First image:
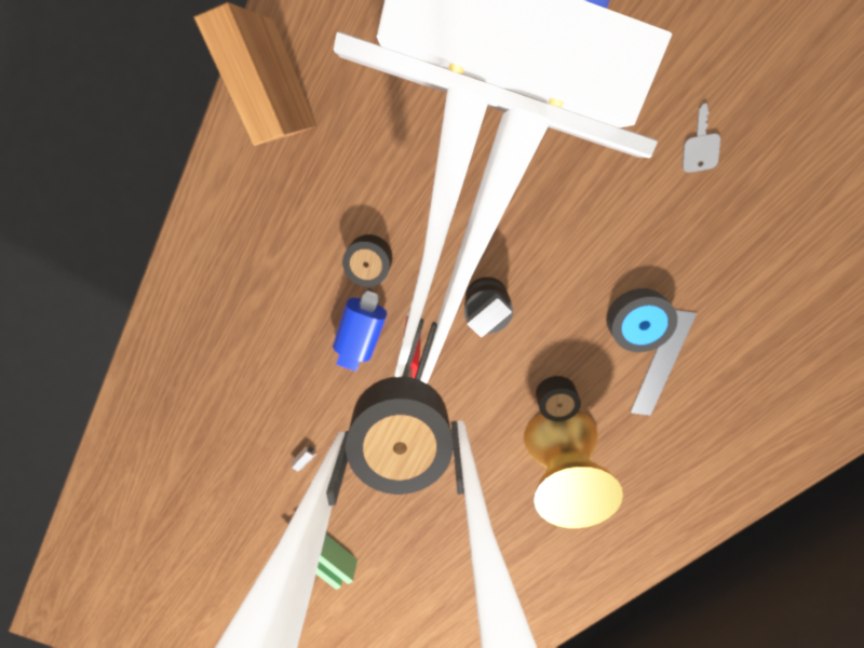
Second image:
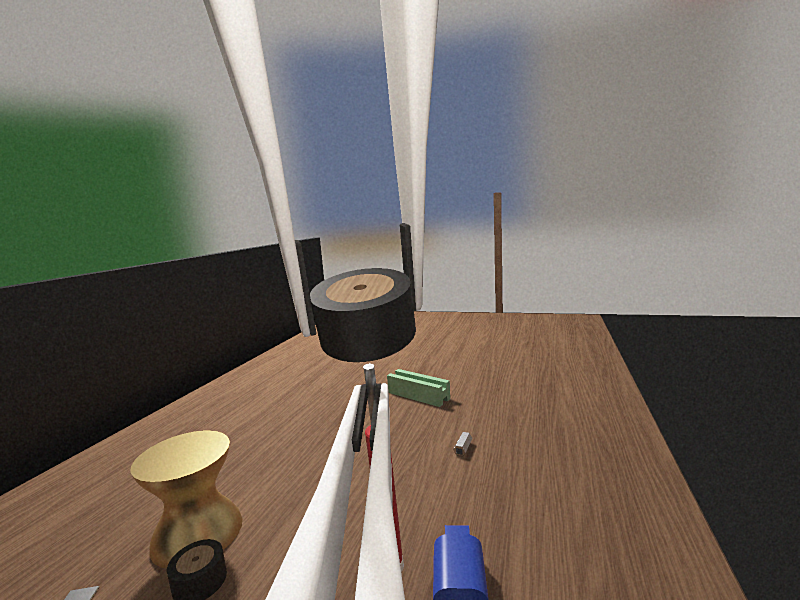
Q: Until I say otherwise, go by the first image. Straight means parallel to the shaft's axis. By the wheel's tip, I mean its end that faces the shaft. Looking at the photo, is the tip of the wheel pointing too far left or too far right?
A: It's pointing too far left.
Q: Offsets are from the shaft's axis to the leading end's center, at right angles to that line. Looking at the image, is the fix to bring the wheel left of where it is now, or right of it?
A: The fix is to bring it right.
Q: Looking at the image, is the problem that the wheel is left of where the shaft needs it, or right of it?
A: It's left of it.
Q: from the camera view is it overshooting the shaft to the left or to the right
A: to the left
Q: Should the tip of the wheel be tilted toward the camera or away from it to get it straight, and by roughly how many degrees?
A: Toward the camera, 4°
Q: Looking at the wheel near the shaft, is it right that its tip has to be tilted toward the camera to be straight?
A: Yes
